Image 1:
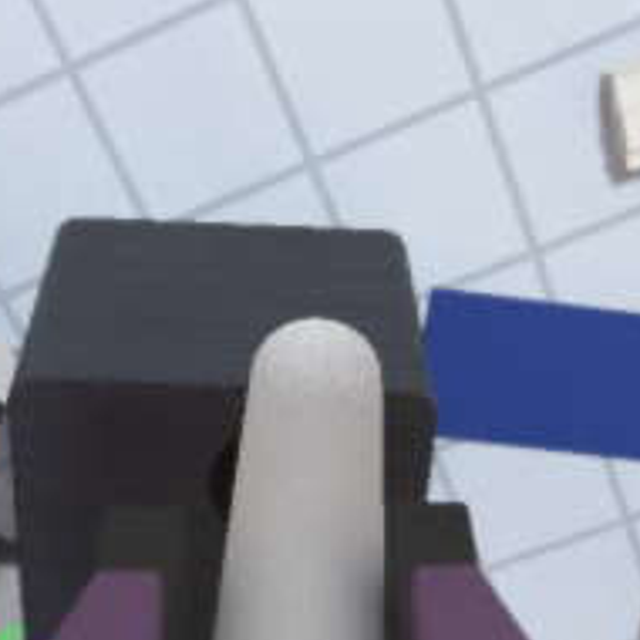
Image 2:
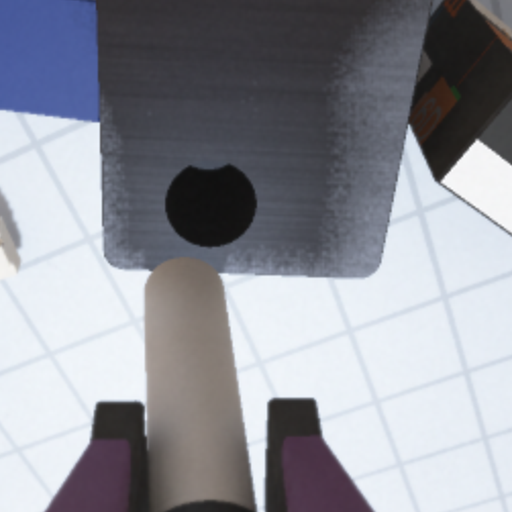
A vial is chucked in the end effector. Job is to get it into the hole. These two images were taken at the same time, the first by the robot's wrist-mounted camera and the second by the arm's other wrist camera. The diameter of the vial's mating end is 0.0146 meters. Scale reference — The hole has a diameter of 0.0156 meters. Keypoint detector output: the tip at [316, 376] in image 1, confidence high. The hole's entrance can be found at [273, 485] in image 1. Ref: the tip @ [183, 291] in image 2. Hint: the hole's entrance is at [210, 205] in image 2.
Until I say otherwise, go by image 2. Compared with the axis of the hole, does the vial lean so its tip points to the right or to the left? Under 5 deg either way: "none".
none

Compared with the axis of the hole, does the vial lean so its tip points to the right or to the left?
left

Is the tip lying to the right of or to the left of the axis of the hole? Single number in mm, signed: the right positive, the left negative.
-4.8

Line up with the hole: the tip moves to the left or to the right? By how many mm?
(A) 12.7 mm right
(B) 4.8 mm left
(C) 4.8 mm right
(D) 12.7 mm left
C

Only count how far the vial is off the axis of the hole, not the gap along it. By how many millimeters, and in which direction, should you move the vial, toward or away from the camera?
15.3 mm toward the camera

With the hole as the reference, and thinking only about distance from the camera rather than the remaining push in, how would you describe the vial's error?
Further from the camera than the target

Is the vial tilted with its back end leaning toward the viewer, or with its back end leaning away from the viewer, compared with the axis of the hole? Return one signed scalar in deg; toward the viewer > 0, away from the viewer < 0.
-0.7
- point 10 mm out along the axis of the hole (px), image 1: [273, 530]
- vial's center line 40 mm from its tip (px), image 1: [303, 571]
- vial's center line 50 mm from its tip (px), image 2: [199, 476]
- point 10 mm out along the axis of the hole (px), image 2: [211, 232]
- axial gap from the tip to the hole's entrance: 2.1 mm
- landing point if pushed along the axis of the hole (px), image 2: [183, 285]
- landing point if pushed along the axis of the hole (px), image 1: [315, 368]
